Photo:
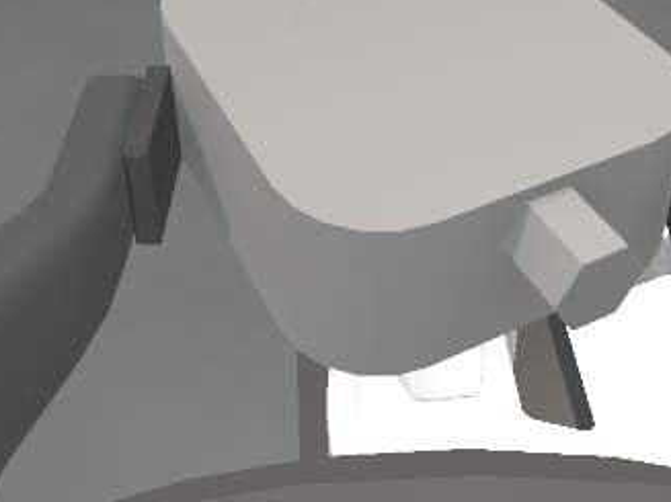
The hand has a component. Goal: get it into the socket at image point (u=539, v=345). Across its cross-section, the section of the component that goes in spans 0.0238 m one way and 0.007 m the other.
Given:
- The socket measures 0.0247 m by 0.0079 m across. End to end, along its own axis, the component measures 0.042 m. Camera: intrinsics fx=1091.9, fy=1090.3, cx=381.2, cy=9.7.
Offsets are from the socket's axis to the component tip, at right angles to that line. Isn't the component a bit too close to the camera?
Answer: Yes

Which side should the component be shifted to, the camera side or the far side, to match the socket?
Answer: The far side, 4 mm.

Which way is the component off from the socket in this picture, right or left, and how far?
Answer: Left, 16 mm

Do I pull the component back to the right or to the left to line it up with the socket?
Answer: right

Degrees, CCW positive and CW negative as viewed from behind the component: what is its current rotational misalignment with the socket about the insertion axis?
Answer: 23°
